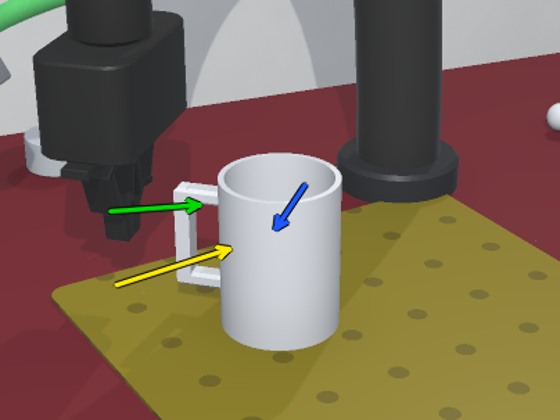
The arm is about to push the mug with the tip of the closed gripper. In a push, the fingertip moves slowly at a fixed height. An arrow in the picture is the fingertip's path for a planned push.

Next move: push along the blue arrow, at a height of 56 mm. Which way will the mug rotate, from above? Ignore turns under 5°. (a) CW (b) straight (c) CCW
b

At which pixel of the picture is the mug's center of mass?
[269, 257]

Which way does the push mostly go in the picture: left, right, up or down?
down

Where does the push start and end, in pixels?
From [305, 185] to [275, 228]
